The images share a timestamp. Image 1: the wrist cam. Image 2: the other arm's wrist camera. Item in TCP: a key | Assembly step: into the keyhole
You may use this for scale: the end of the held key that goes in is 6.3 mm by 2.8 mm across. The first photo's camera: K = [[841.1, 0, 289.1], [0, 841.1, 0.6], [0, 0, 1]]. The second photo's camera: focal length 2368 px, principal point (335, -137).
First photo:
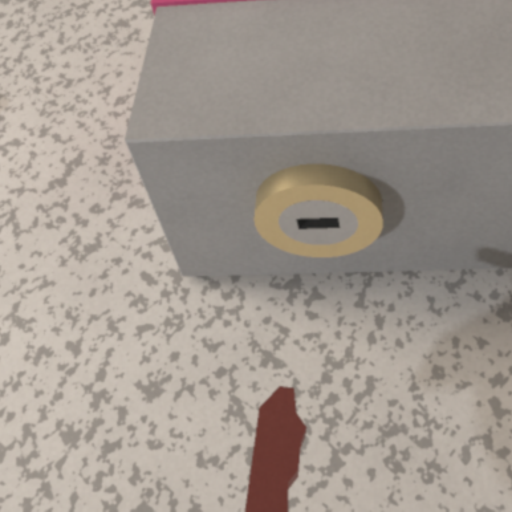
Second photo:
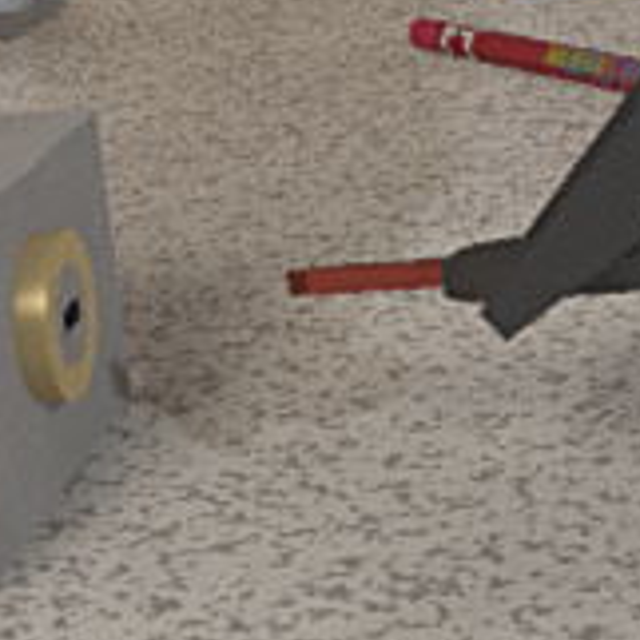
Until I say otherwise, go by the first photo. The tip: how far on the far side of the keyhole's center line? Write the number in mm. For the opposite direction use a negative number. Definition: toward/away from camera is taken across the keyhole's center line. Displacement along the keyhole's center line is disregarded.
-3
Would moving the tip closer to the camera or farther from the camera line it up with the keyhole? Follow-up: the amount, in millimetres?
farther, 3 mm
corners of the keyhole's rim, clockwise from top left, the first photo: (296, 218), (338, 216), (340, 227), (298, 229)
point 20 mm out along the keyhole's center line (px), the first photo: (314, 349)
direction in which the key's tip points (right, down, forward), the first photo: [0.11, -0.65, 0.75]
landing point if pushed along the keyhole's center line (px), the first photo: (295, 211)
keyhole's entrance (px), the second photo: (71, 314)
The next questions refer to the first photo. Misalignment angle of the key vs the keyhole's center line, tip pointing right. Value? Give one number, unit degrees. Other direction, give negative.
4
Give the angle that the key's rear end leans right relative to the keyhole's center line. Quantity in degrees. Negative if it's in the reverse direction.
-4
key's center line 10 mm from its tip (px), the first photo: (276, 474)
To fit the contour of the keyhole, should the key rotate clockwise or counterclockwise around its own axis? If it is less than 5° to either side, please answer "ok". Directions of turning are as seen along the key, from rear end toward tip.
counterclockwise
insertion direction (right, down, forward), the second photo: [-0.98, 0.09, 0.18]
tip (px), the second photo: (289, 282)
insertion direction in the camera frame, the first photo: [0.05, -0.67, 0.74]
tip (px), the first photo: (286, 391)
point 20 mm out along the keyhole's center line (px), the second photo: (237, 305)
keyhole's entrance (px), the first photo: (318, 223)
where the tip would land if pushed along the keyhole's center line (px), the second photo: (60, 295)
